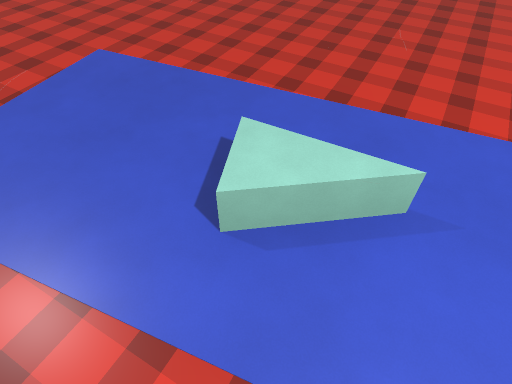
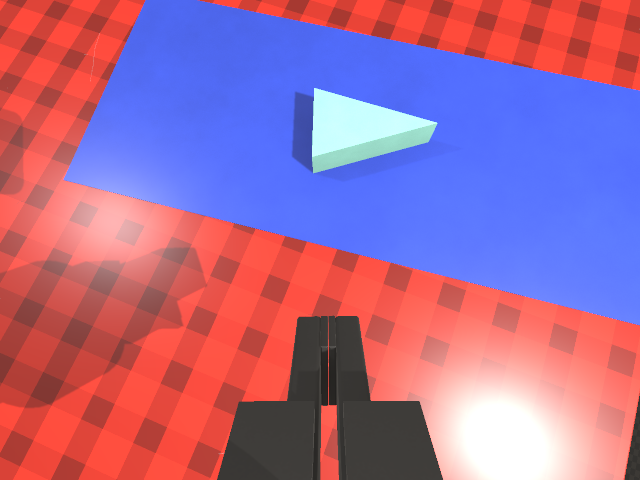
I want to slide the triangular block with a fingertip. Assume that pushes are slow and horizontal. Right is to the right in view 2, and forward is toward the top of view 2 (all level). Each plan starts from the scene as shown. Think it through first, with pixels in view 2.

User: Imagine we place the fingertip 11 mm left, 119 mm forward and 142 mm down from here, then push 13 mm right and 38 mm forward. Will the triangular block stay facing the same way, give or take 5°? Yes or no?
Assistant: Center of mass: (353, 131)
Path: (312, 188) to (329, 145)
Looking along the push, its line passes 14 mm left of the center of mass.
Pushing on the left turns it clockwise.
Answer: No

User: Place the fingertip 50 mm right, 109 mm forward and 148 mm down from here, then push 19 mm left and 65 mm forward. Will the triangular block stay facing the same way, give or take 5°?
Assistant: Center of mass: (353, 131)
Path: (390, 203) to (364, 129)
Looking along the push, its line passes 11 mm right of the center of mass.
Pushing on the right turns it counterclockwise.
Answer: No

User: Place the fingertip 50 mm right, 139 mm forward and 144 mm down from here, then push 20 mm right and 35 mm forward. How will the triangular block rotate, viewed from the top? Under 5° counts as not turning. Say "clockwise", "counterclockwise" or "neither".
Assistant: Center of mass: (353, 131)
Path: (390, 165) to (413, 126)
Looking along the push, its line passes 40 mm right of the center of mass.
Pushing on the right turns it counterclockwise.
Answer: counterclockwise

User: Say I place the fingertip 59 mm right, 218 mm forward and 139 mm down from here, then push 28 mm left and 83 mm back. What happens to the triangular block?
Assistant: Center of mass: (353, 131)
Path: (397, 76) to (366, 168)
Looking along the push, its line passes 20 mm left of the center of mass.
Pushing on the left turns it clockwise.
Answer: It slides, and turns clockwise by about 70° (seen from above).

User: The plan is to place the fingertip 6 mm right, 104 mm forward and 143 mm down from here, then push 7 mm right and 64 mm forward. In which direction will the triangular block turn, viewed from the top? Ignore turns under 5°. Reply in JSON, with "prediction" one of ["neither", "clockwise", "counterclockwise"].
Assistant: Center of mass: (353, 131)
Path: (335, 207) to (343, 133)
Looking along the push, its line passes 8 mm left of the center of mass.
Pushing on the left turns it clockwise.
Answer: {"prediction": "clockwise"}

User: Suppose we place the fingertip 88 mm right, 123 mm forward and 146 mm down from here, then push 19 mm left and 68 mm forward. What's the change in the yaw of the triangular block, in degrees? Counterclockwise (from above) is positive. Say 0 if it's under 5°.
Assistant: Center of mass: (353, 131)
Path: (437, 185) to (408, 109)
Looking along the push, its line passes 51 mm right of the center of mass.
Pushing on the right turns it counterclockwise.
Answer: 35
